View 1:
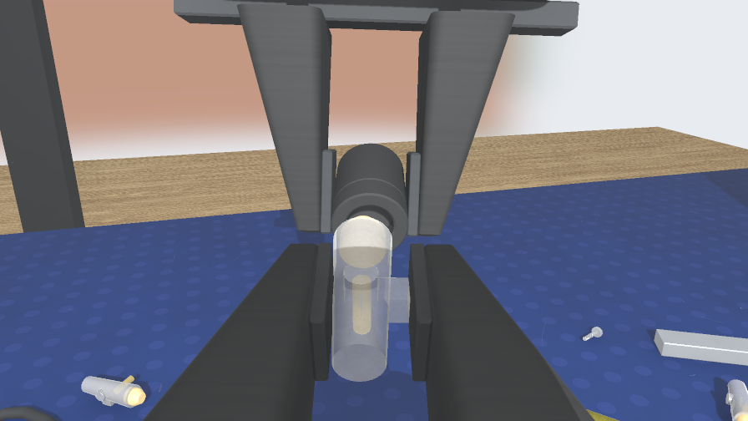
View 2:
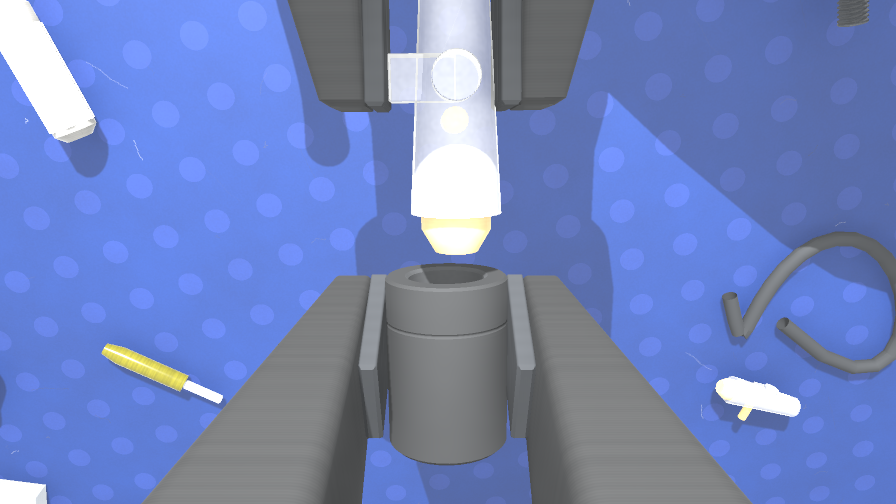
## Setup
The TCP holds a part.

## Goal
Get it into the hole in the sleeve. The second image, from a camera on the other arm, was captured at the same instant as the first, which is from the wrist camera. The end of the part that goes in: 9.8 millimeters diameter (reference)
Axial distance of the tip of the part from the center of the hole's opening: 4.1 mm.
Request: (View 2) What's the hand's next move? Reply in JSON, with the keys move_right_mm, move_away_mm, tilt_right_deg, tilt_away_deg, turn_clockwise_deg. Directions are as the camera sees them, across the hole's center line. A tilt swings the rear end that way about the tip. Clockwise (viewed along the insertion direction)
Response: {"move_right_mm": -1.5, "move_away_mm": 2.9, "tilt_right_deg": 0, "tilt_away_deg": 0, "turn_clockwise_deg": 0}
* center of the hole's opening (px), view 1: [369, 227]
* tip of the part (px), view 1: [363, 226]
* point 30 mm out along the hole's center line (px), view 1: [368, 320]
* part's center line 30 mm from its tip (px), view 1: [360, 324]
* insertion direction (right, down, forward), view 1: [0.00, -0.55, 0.84]
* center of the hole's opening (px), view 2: [446, 274]
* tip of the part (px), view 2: [456, 250]
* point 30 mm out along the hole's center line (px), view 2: [443, 63]
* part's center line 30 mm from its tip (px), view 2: [454, 29]
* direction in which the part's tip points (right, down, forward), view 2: [0.01, 0.98, 0.18]
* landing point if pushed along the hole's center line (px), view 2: [456, 278]
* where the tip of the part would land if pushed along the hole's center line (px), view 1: [363, 216]
